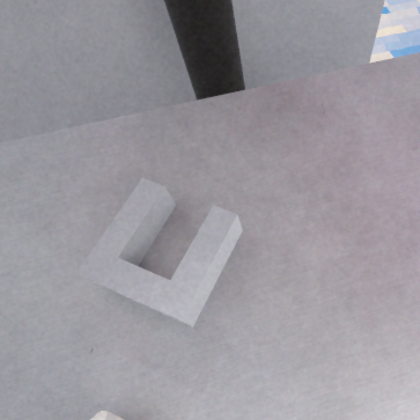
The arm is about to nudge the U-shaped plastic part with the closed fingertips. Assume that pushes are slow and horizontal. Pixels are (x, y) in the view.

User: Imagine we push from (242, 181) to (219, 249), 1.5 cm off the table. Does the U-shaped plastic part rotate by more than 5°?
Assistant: Yes

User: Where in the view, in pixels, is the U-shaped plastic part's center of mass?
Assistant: (162, 257)
